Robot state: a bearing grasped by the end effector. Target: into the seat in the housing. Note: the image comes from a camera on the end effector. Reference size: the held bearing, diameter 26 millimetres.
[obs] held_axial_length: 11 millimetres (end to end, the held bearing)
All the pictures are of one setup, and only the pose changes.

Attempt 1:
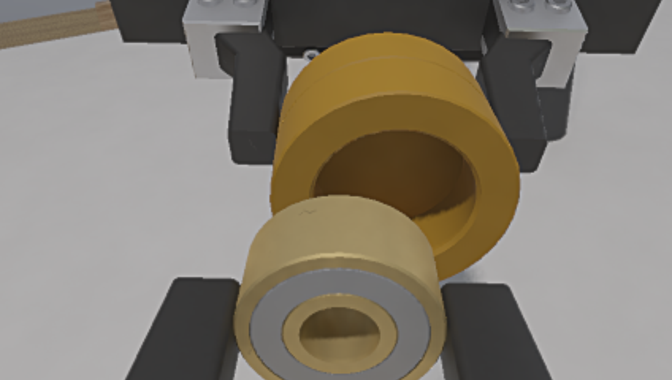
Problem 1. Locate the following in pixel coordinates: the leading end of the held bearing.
[340, 271]

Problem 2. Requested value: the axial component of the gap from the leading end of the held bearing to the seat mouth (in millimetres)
15

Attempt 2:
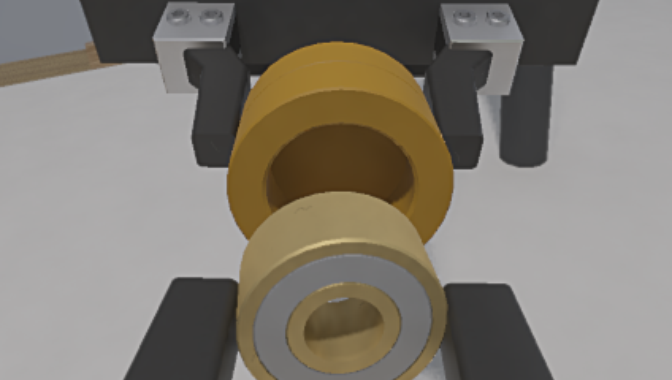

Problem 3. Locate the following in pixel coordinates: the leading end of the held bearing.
[333, 273]

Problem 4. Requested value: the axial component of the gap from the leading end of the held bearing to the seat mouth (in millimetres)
23

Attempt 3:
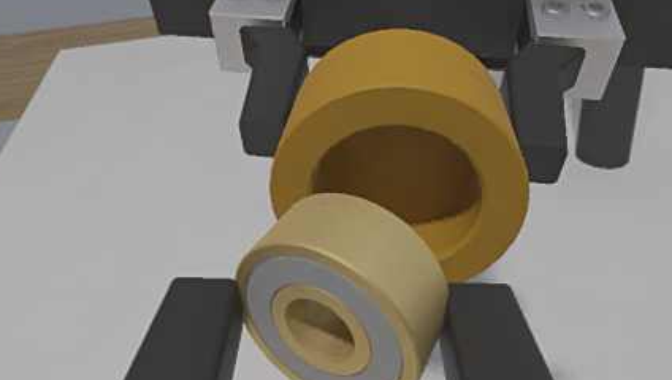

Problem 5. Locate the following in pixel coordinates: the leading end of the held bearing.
[357, 274]

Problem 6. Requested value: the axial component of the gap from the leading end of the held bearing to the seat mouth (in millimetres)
14

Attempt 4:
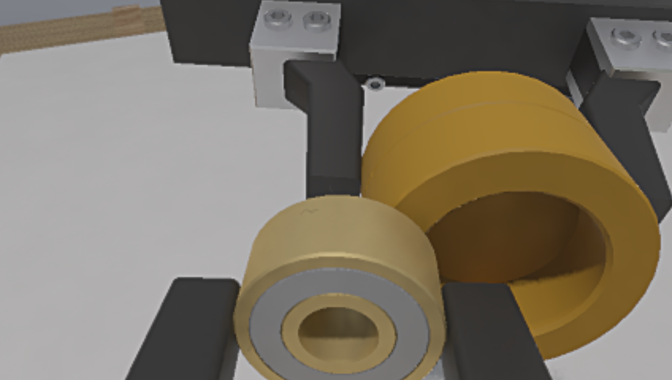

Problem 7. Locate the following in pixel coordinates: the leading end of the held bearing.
[342, 271]

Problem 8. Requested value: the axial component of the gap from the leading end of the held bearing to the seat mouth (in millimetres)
1

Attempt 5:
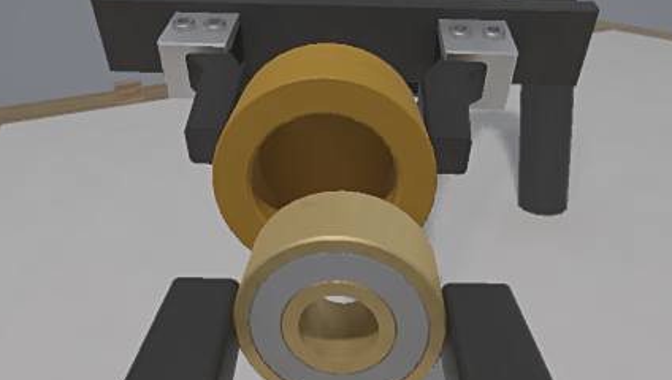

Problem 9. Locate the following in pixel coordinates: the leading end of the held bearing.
[342, 273]

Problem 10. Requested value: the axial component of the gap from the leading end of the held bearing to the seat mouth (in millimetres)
24

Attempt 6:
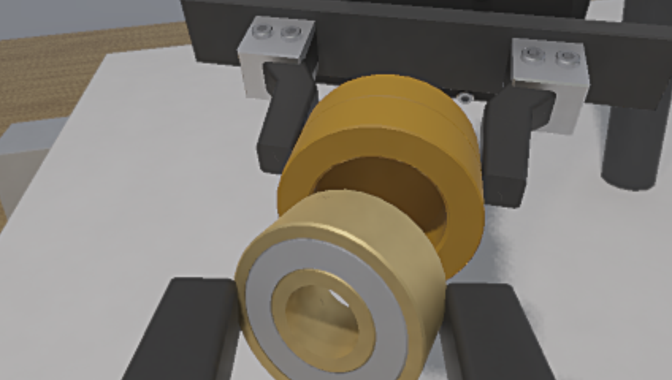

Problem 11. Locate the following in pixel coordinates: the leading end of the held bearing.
[354, 277]

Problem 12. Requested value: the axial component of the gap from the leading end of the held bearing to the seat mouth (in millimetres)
29

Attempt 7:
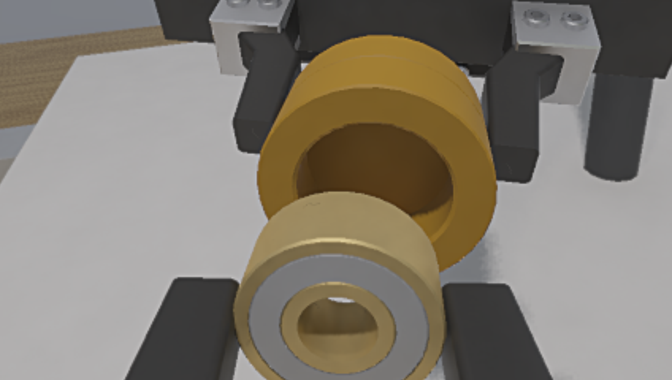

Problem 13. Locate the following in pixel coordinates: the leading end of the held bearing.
[343, 273]

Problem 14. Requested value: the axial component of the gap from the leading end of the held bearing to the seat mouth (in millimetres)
19

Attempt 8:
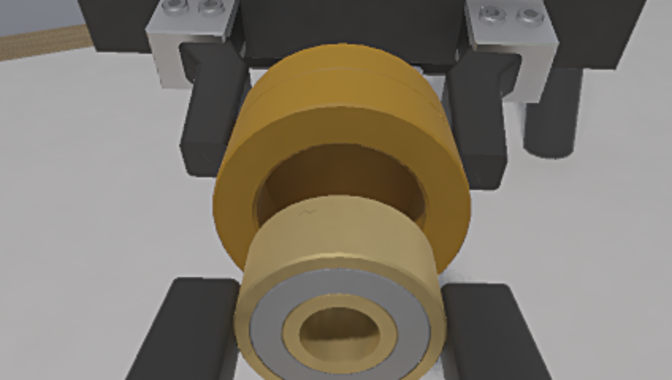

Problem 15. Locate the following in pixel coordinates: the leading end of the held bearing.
[340, 271]

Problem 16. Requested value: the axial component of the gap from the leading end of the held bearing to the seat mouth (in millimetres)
11
